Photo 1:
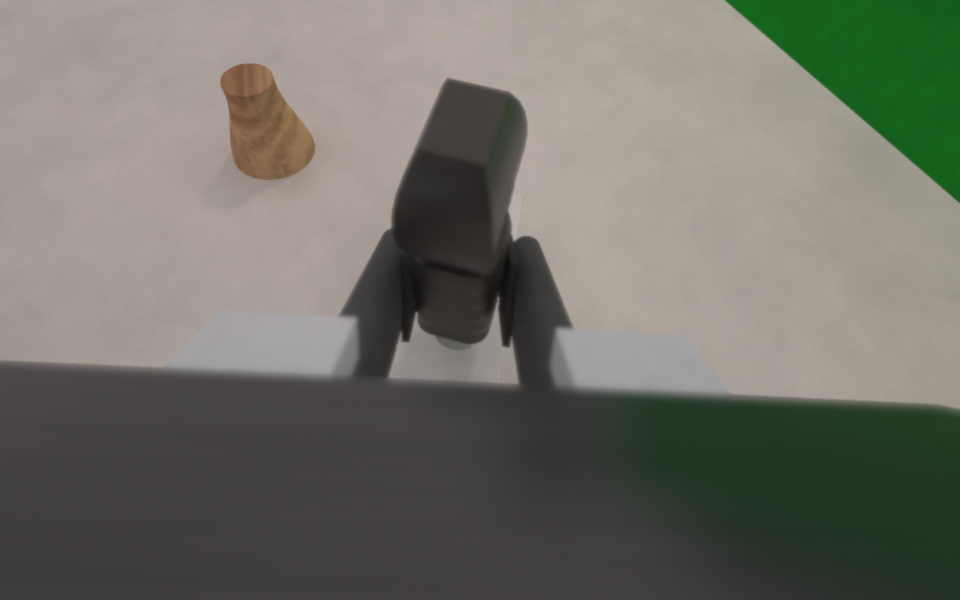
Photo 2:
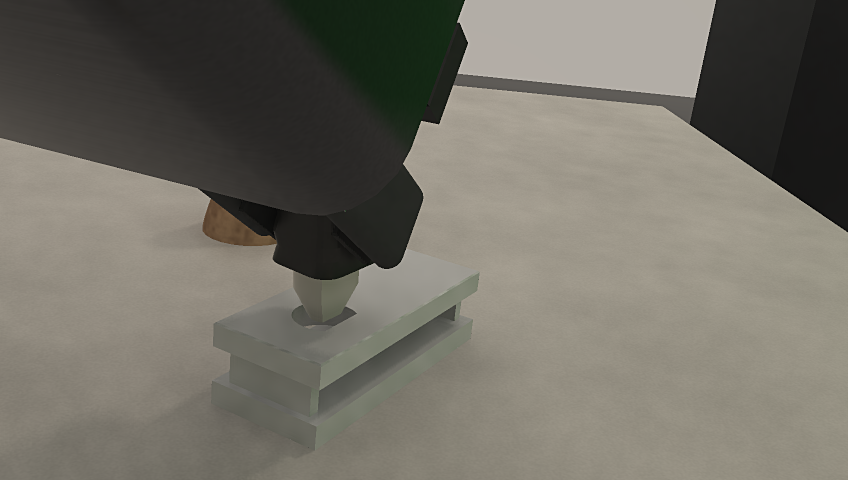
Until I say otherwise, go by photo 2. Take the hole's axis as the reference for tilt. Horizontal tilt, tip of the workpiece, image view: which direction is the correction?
Left
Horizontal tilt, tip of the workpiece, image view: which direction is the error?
Right
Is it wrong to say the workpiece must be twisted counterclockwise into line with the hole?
No
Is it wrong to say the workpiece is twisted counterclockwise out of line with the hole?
Yes
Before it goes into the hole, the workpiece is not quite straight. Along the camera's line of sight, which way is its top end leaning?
Toward the camera
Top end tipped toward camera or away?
toward
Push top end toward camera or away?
away
